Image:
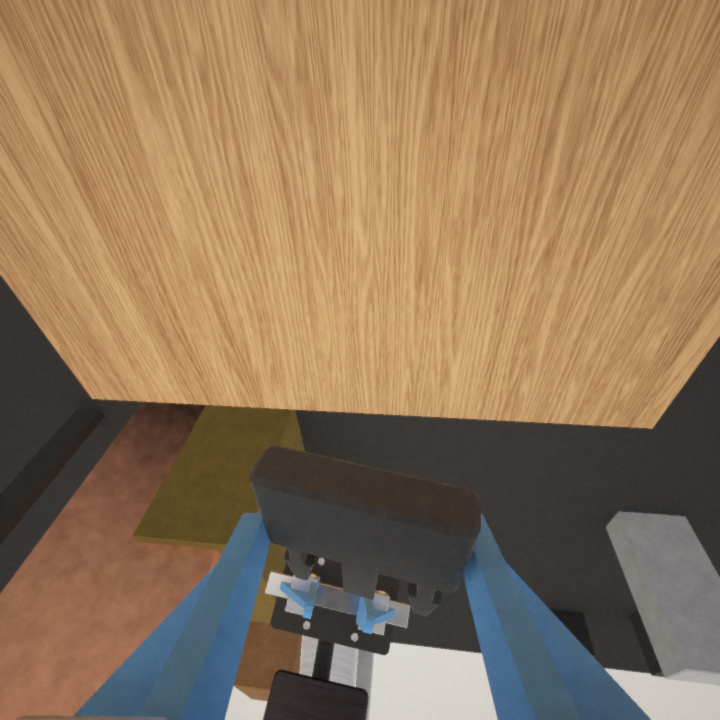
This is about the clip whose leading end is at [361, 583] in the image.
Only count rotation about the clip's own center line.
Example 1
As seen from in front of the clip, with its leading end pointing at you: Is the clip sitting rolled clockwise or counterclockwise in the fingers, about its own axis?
Counterclockwise

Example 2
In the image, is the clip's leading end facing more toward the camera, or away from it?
Away
